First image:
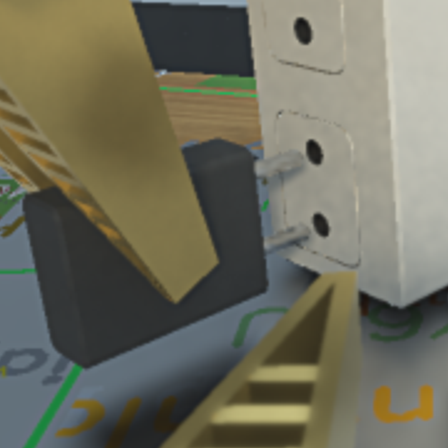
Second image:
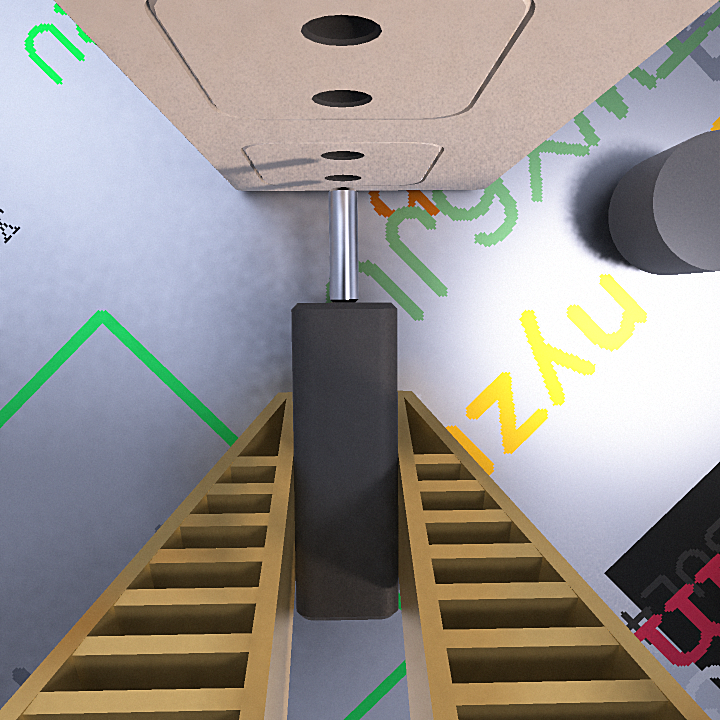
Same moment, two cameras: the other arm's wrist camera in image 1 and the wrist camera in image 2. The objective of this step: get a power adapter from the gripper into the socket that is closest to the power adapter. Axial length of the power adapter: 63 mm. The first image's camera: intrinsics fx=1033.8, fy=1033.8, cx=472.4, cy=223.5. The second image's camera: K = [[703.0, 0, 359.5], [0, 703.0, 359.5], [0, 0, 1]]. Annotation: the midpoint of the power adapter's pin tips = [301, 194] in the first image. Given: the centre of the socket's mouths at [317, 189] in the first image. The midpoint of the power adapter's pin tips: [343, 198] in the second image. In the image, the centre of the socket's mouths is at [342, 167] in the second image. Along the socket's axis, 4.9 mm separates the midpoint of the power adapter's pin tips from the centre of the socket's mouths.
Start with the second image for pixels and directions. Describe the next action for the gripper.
It's lined up and straight, so push it straight in.
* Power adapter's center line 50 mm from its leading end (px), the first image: [113, 262]
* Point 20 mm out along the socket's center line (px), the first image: [250, 213]
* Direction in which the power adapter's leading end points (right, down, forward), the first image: [0.68, -0.30, 0.67]
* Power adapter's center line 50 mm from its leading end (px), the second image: [346, 498]
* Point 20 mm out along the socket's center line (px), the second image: [344, 291]
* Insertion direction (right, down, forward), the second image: [-0.01, -1.00, -0.08]
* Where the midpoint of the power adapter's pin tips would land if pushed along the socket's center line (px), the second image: [342, 167]
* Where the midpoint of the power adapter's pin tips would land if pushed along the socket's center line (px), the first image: [317, 188]

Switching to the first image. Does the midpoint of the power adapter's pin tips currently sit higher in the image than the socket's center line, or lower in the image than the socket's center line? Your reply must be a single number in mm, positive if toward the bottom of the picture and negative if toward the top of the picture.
0
